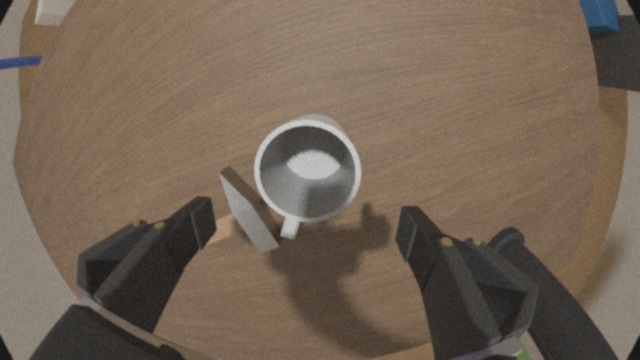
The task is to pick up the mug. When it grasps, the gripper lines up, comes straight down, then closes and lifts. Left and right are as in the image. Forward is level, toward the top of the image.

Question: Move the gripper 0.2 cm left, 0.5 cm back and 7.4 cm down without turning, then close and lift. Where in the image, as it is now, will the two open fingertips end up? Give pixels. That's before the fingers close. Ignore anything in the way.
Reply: [251, 177] and [369, 182]

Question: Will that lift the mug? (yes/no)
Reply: yes

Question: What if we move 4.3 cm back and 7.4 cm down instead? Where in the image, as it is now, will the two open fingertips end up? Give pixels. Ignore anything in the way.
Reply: [259, 217] and [367, 222]

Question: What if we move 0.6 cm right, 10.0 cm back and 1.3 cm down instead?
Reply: [257, 310] and [376, 315]
